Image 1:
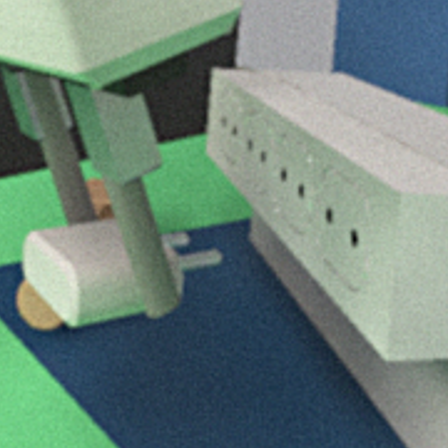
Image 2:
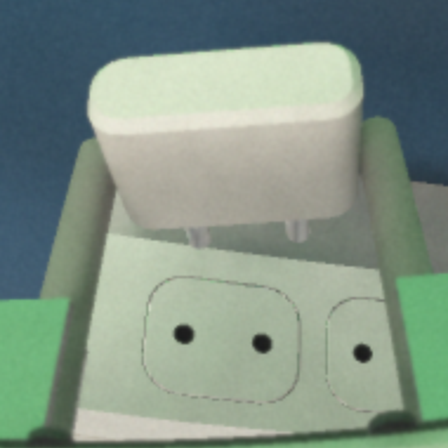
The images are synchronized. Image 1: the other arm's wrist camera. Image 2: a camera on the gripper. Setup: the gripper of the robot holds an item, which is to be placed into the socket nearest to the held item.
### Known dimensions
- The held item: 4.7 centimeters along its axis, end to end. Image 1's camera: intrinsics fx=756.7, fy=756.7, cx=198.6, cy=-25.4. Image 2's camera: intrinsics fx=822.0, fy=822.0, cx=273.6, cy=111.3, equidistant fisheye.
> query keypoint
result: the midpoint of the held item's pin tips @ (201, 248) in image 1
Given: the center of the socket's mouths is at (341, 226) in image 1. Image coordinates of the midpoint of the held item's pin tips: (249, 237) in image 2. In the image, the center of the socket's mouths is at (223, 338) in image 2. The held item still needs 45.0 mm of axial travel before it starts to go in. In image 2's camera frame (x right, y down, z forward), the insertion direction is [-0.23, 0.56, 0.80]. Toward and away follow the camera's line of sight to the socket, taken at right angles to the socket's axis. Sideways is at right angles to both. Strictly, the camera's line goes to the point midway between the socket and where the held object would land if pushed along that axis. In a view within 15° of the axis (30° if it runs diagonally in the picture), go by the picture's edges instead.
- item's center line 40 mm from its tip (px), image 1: (71, 271)
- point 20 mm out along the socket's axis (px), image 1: (280, 226)
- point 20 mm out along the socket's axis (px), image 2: (239, 309)
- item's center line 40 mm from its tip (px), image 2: (227, 110)
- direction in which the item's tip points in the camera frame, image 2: [0.06, 0.61, 0.79]
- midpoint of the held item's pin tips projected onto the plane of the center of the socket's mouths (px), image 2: (211, 317)
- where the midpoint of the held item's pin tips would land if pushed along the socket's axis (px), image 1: (344, 247)

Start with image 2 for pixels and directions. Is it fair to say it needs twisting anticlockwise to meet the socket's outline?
No

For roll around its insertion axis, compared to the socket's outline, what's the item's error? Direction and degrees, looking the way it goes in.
Counterclockwise 4.6°

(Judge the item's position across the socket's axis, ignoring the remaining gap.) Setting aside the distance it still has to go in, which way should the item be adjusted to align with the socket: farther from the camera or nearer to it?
Nearer

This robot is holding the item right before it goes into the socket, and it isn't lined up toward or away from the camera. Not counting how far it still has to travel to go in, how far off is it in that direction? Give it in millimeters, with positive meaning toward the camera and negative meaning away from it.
-3.6 mm

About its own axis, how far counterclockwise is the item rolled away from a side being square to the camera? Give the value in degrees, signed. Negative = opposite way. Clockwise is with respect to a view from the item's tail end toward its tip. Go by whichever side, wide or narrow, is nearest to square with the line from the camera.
-6.6

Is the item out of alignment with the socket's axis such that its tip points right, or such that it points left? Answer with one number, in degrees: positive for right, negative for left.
16.3

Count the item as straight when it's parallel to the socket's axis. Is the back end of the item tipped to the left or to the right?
left

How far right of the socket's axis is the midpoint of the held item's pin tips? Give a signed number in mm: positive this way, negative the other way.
-5.0

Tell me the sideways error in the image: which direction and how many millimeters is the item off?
Left, 5.0 mm
